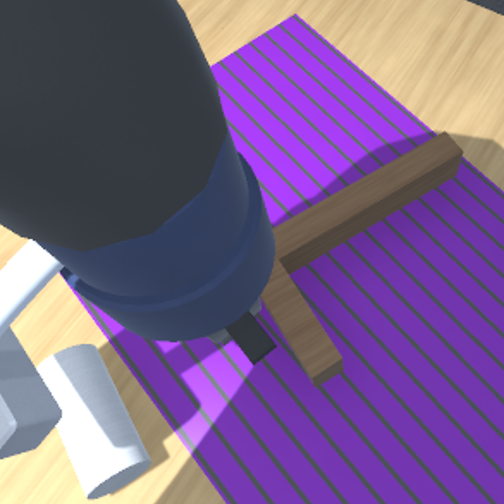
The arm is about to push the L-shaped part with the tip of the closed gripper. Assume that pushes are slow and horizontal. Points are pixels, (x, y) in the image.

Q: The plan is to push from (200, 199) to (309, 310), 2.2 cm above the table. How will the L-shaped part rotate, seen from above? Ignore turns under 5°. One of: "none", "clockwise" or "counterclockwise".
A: counterclockwise
